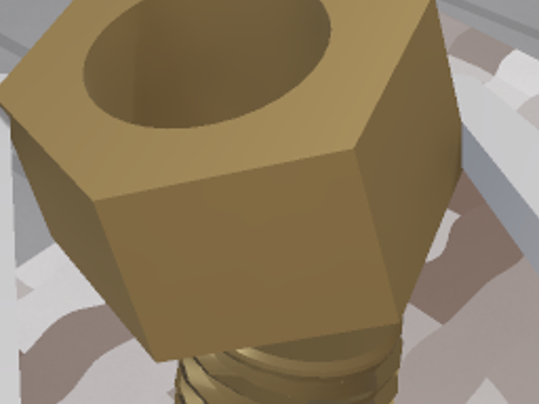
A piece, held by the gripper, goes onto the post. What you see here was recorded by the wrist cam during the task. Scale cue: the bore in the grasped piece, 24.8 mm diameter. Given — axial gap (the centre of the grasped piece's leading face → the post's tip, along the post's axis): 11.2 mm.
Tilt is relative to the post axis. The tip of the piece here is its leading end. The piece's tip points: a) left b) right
b

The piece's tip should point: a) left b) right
a

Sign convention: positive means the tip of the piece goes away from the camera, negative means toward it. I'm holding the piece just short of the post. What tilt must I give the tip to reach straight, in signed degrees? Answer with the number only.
-11.7

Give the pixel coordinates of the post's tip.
(291, 291)

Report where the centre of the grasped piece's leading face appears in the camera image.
(252, 200)

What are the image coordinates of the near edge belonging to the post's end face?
(287, 359)

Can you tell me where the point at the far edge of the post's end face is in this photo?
(295, 234)

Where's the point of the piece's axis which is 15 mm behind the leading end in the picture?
(216, 88)

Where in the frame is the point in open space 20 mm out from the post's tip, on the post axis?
(307, 128)

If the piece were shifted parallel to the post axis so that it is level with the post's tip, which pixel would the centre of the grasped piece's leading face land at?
(244, 289)

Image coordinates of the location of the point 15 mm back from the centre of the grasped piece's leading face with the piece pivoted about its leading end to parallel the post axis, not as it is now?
(262, 72)
